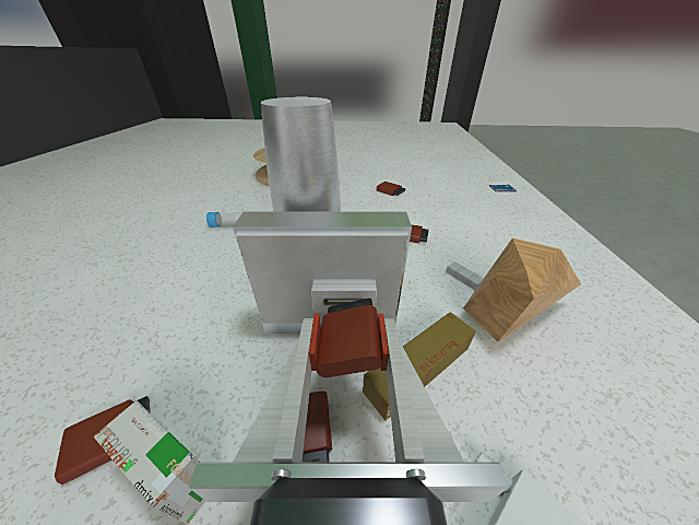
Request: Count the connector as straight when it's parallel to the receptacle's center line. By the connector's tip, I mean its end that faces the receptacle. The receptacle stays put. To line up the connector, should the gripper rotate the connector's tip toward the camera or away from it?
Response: Rotate the tip 3° toward the camera.
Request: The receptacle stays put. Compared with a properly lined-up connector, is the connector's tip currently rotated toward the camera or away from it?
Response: The tip is rotated 3° away from the camera.
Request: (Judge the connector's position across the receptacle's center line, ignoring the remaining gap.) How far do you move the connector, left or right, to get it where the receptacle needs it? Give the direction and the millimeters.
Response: 3 mm left
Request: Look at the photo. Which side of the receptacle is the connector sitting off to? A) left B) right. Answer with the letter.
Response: B
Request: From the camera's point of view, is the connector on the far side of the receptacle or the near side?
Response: The near side
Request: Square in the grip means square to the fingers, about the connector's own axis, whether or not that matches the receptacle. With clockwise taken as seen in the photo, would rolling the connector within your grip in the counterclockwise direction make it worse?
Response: Yes
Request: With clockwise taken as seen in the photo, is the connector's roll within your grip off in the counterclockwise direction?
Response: Yes
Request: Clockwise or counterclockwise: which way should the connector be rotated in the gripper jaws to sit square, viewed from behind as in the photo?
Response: Clockwise
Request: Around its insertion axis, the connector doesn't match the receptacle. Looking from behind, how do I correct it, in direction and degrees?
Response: Clockwise by 18°
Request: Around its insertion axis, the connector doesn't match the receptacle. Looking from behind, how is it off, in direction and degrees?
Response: Counter-clockwise by 18°
